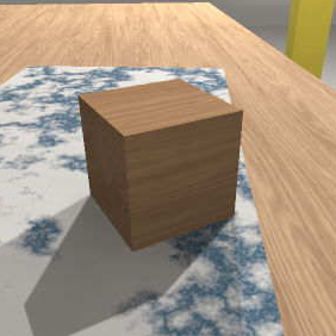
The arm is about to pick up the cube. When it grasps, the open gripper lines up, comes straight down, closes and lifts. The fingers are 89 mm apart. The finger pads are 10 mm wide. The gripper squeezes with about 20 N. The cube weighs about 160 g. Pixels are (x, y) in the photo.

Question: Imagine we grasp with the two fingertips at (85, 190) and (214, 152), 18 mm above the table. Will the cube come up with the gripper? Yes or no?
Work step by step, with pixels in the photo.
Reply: Way in: clear.
The fingers overlap it by 46 mm from their tips.
Width at the pads: 64 mm
Once gripped, the pads press on it head-on.
Weight: about 160 g
Center of mass: (158, 156), 11 mm horizontally from the middle of where it's gripped
The pads can hold that.
Answer: Yes
